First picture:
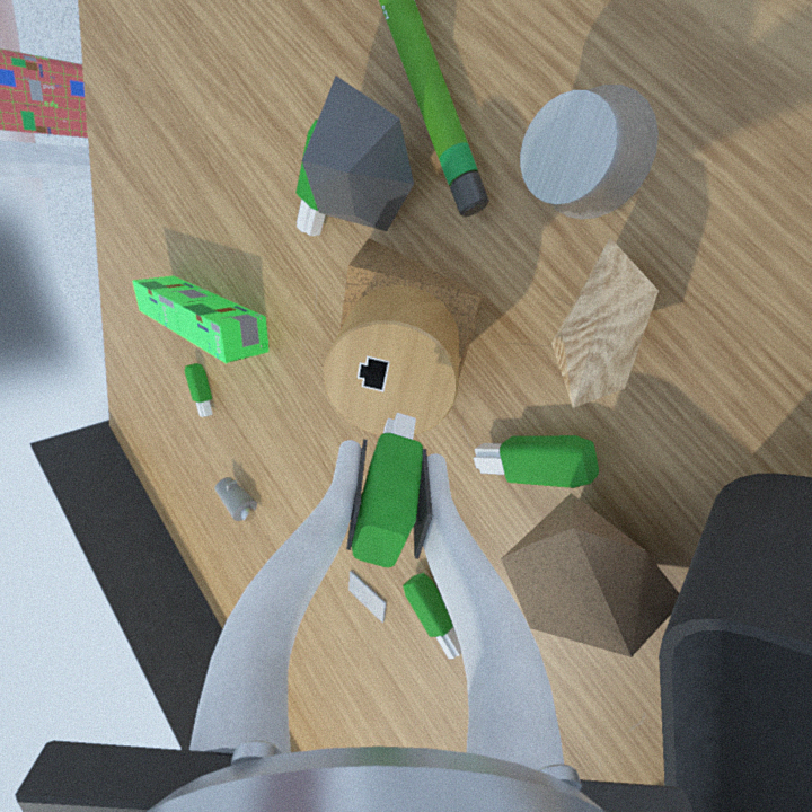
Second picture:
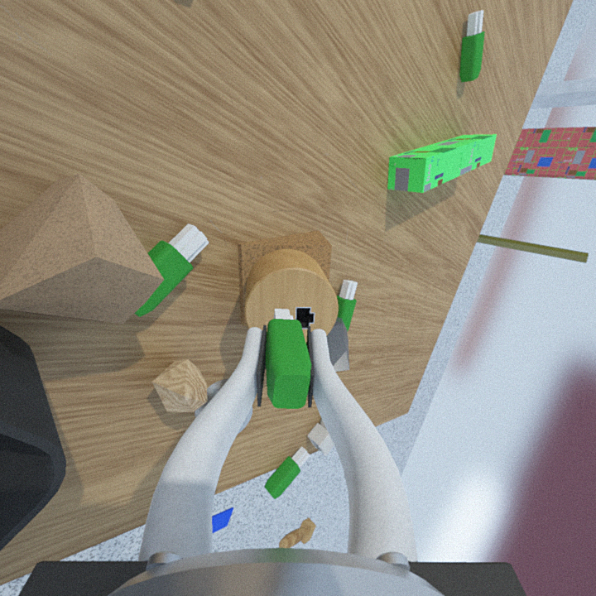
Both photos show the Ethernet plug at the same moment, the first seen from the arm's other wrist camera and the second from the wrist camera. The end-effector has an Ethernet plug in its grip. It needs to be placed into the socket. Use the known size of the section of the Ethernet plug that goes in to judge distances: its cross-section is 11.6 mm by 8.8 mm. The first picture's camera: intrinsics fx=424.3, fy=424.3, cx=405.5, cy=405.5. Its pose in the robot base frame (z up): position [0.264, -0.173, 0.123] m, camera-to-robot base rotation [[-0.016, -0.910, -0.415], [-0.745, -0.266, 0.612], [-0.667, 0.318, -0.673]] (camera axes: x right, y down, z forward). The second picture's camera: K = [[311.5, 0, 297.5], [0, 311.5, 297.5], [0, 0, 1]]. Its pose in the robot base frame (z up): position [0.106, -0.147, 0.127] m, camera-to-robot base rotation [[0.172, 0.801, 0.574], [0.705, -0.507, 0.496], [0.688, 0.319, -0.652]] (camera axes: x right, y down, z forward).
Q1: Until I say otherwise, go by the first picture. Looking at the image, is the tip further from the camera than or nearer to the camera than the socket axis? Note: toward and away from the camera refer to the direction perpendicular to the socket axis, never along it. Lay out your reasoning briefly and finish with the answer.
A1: The first picture: tip at [401, 427], socket at [375, 374]
The second picture: tip at [280, 319], socket at [302, 318]
Let g be the gap along the axis, d the offset away from the first picture's camera, and s the offset to the right in the first picture
s ≈ 13.6 mm
In the first picture it looks 14.5 mm out along the axis: 0.53 g + 0.84 d - 0.07 s = 14.5
In the second picture it looks -2.3 mm out along the axis: 0.48 g - 0.83 d - 0.28 s = -2.3
Solving: g = 16.7 mm, d = 7.8 mm
Answer: Further

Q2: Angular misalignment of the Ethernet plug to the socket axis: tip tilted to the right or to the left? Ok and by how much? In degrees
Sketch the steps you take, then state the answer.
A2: Tip at [401, 427]
30 mm back along its center line: [389, 490]
If it were straight, that would be at [389, 492]
The difference has a component of 0.0 px to the left
At about 3.52 px/mm, that's 0.0 / 3.52 = 0.0 mm
Its tail end leans asin(0.0 / 30) = 0° that way
Answer: 0°

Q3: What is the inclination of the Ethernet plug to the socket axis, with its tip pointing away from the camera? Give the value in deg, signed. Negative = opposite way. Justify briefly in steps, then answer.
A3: If it were straight, the Ethernet plug would be seen about 38° from end-on
It's seen about 37° from end-on
Its tail end leans 38 - 37 = 1° nearer to the camera, so its tip points further from the camera
Answer: 1
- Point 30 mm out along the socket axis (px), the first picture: [358, 424]
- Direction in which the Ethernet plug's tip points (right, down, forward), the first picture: [0.11, -0.55, 0.83]
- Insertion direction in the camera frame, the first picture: [0.11, -0.57, 0.82]
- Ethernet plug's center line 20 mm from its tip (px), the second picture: [283, 343]
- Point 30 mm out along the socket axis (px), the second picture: [311, 349]
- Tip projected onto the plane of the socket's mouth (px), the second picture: [278, 304]
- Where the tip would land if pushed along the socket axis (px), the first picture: [406, 400]
